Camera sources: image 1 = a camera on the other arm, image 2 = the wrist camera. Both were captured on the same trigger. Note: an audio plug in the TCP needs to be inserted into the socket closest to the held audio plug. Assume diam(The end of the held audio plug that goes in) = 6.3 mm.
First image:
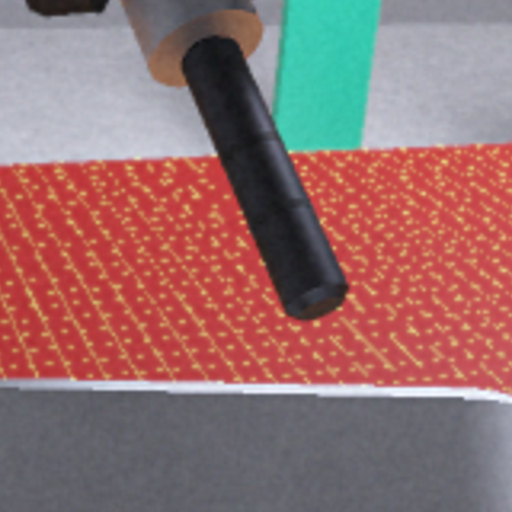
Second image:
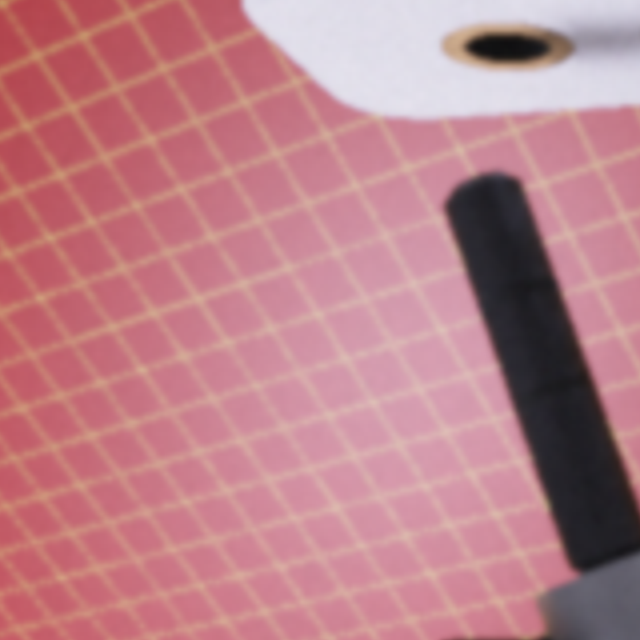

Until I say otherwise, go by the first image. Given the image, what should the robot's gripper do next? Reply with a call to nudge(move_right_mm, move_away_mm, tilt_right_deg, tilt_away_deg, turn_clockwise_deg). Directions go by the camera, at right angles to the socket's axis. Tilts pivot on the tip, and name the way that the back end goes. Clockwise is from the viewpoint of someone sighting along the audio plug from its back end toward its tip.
nudge(-1.9, 0.1, 20, -2, 0)
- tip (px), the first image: (321, 309)
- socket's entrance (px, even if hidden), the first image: (303, 426)
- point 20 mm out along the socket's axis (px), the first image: (296, 216)
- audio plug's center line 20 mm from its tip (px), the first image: (242, 130)
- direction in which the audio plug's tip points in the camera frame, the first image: [0.32, 0.84, -0.43]
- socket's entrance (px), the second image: (507, 47)
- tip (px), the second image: (478, 183)
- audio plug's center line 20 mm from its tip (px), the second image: (567, 433)
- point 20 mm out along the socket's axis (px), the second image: (501, 303)
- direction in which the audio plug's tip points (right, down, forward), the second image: [-0.33, -0.92, 0.22]
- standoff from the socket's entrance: 10.8 mm
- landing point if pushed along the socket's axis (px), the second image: (482, 48)
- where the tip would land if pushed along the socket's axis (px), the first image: (325, 426)
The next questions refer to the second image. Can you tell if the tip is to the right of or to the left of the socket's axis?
left
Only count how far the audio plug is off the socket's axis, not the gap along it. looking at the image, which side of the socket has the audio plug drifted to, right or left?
left
